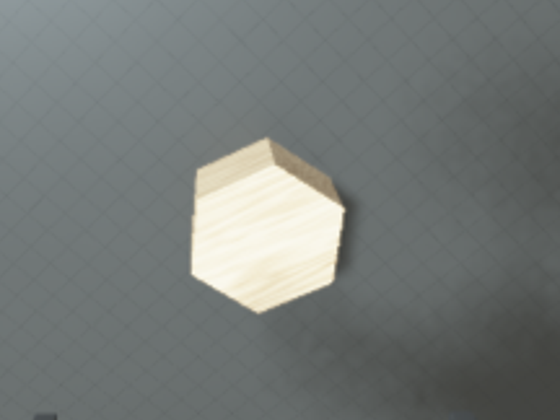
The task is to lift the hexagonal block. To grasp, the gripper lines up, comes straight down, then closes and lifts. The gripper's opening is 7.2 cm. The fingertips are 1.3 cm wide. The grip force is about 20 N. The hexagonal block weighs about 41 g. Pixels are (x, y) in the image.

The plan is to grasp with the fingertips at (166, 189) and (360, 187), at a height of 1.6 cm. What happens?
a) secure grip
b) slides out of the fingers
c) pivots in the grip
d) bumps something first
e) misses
a
